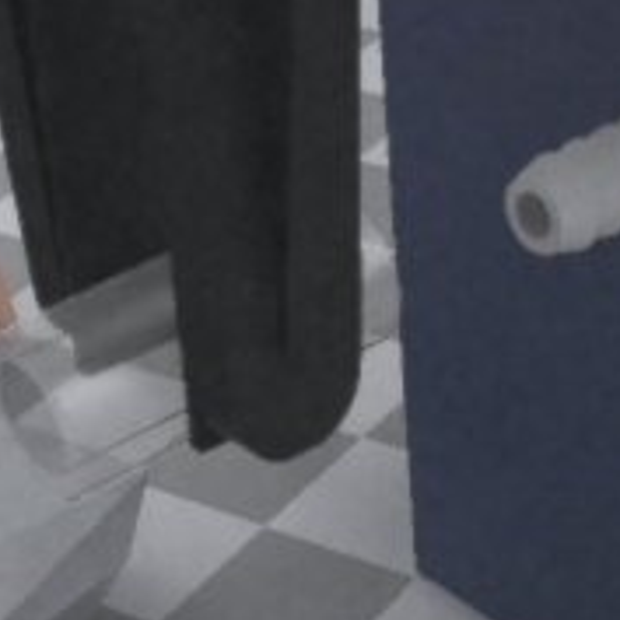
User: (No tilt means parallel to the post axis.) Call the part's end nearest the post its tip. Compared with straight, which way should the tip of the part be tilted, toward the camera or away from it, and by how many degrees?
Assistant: Away from the camera, 2°
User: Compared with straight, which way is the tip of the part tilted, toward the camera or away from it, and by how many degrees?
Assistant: Toward the camera, 2°
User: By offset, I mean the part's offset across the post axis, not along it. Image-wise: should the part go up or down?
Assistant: Down
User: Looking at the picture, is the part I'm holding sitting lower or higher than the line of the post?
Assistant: higher
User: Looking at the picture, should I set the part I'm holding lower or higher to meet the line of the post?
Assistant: lower
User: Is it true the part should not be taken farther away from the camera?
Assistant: No
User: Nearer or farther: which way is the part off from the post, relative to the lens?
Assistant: Nearer
